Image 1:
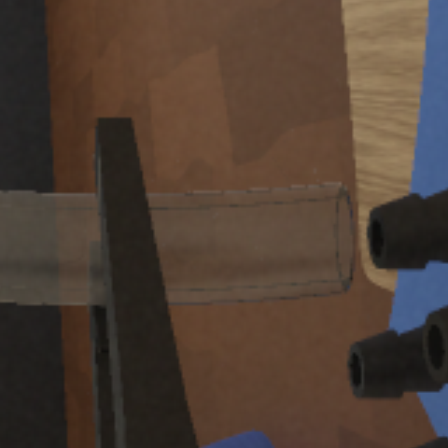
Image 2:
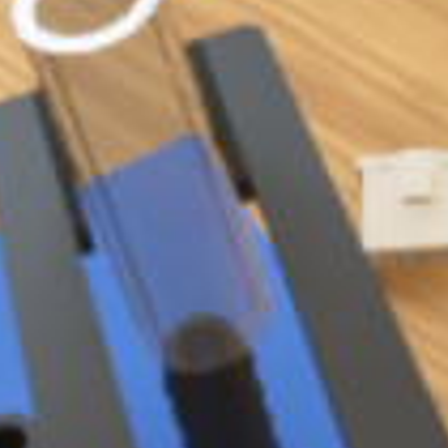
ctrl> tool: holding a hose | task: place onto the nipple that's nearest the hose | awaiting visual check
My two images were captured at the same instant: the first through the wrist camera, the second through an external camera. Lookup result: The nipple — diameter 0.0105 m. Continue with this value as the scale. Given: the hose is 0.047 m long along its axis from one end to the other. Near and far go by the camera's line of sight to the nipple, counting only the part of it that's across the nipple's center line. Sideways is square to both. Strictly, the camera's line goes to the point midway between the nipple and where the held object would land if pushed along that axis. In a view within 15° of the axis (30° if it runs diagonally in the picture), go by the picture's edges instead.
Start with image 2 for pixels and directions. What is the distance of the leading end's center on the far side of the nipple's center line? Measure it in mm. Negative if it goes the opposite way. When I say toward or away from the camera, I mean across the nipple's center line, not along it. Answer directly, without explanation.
-1
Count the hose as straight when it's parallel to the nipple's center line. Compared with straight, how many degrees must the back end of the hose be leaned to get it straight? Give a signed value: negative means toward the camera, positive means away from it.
-5°
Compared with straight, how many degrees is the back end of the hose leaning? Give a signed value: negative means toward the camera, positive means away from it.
+5°
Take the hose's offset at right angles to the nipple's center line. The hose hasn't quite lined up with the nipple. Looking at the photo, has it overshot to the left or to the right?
It has overshot to the right.
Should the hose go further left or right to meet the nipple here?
left
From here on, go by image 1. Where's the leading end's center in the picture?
(344, 238)
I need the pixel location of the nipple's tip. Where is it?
(376, 238)
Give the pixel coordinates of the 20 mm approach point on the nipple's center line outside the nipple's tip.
(212, 256)
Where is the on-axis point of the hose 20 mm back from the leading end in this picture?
(175, 249)
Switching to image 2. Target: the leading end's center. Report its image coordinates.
(206, 318)
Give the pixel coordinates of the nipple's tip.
(200, 343)
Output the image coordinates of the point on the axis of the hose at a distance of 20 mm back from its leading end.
(159, 191)
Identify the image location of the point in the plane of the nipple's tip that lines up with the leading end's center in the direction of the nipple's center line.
(214, 343)
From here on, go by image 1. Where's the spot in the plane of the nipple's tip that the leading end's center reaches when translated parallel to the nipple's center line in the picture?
(379, 233)
